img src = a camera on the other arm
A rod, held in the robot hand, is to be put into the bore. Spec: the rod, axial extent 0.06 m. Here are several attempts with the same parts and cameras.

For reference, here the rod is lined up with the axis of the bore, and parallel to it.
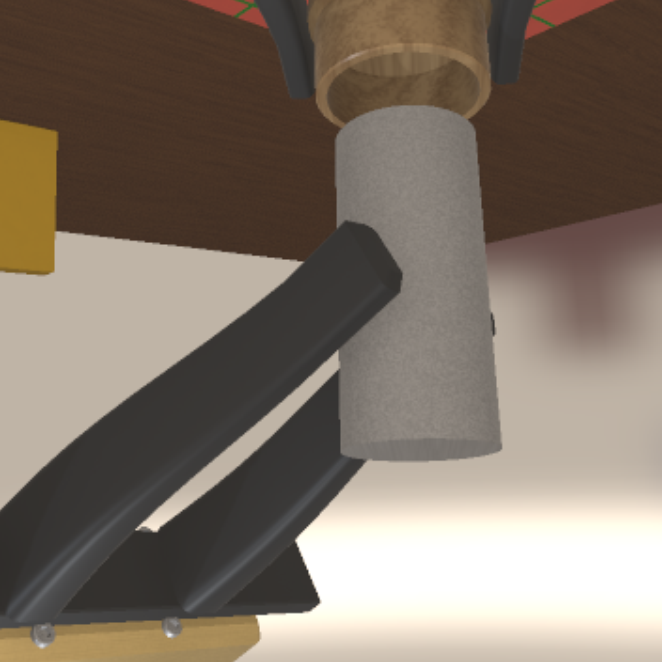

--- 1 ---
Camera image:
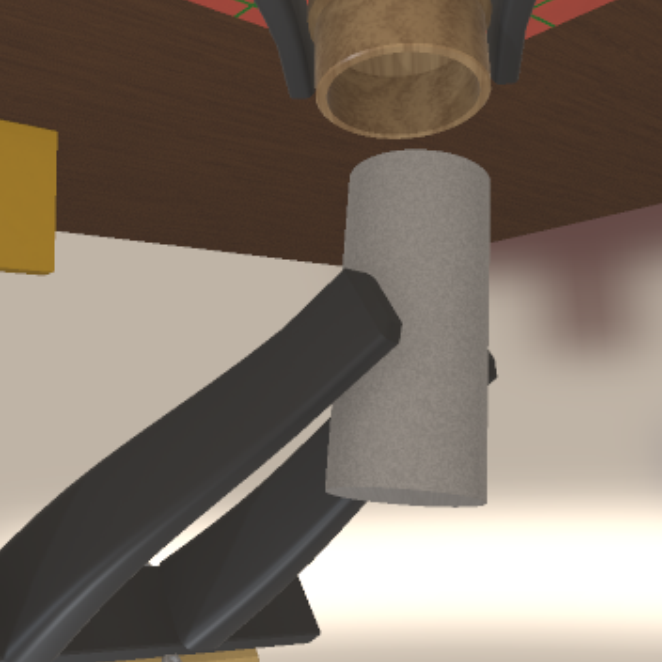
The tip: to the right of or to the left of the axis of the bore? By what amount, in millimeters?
Right, 2.3 mm
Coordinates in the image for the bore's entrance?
(402, 96)

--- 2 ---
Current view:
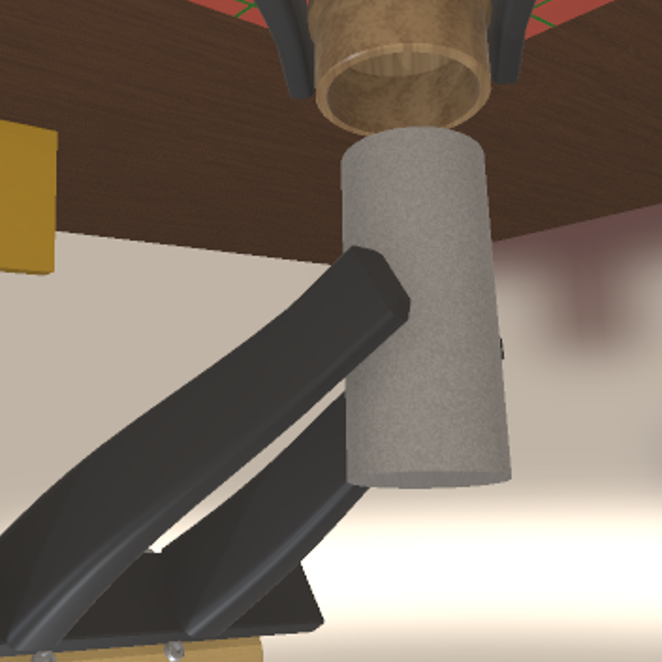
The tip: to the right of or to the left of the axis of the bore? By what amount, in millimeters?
Right, 1.2 mm
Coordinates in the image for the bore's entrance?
(402, 96)

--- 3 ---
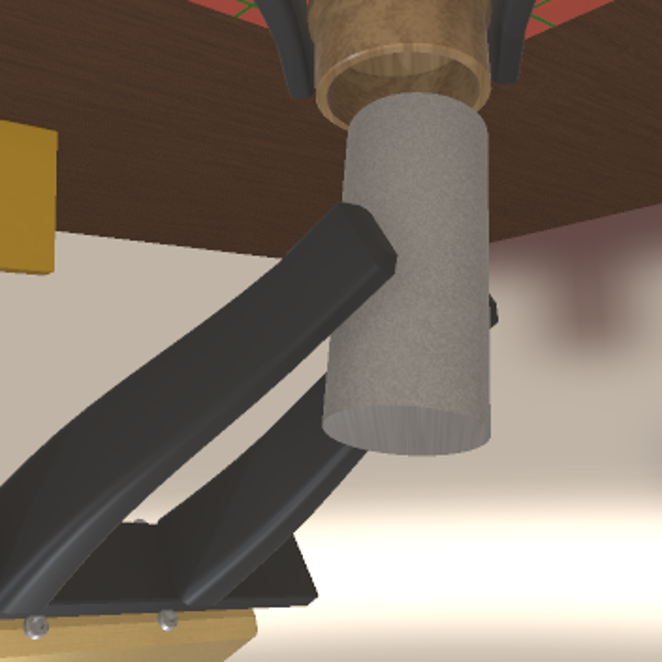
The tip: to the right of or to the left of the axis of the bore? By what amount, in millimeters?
Right, 2.4 mm
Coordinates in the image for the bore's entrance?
(402, 96)

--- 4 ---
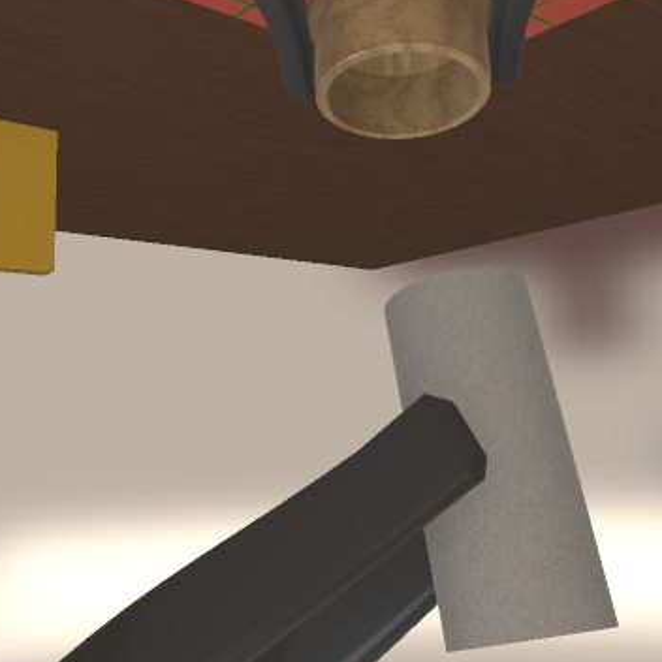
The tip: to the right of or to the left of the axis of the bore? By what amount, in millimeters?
Right, 7.8 mm
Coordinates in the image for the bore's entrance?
(402, 96)

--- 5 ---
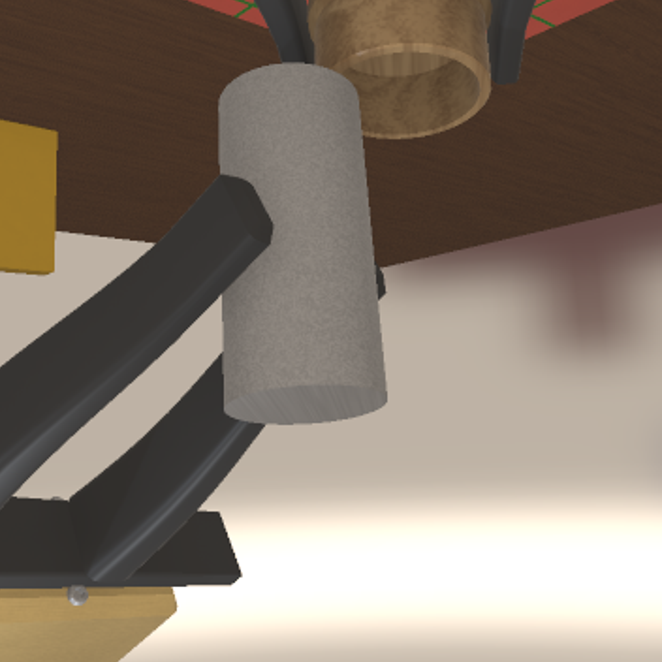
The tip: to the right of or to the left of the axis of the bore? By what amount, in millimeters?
Left, 22.7 mm
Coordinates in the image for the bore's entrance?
(402, 96)

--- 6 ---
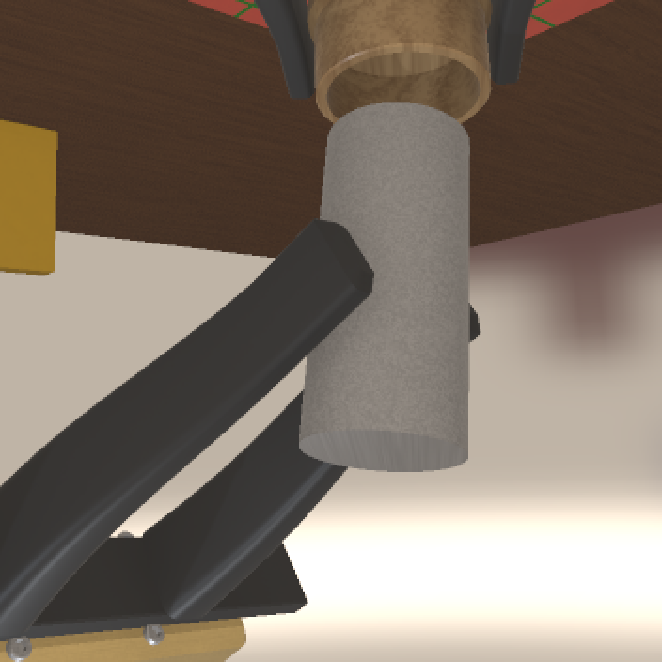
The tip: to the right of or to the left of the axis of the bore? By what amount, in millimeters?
Left, 1.4 mm
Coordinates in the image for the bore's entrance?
(402, 96)

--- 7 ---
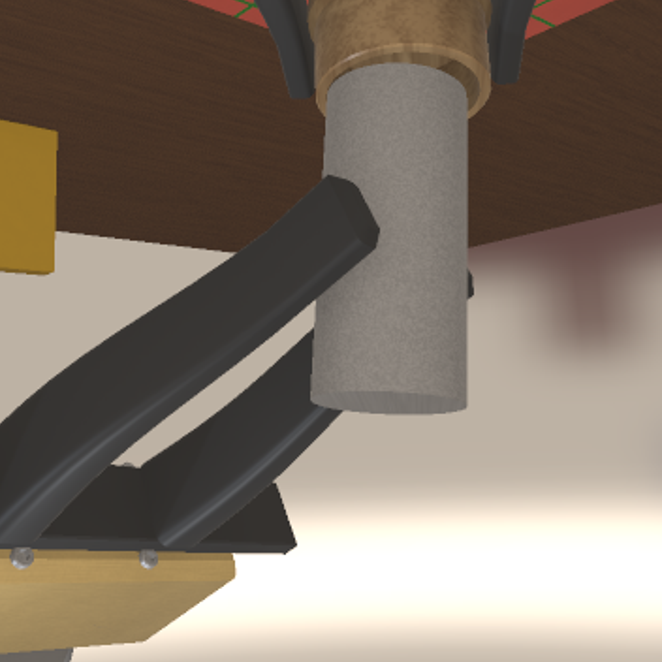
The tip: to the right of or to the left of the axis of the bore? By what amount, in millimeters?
Left, 1.3 mm
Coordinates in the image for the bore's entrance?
(402, 96)
